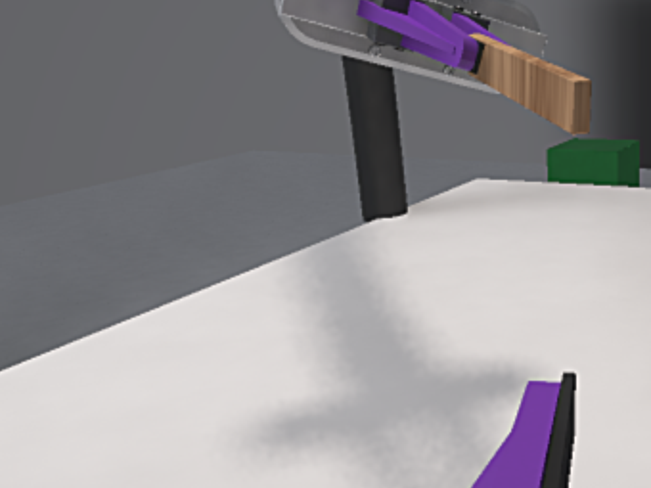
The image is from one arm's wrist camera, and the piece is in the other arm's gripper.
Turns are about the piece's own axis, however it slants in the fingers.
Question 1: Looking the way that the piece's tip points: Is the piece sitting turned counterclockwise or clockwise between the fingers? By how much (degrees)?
Clockwise, 16.2 degrees
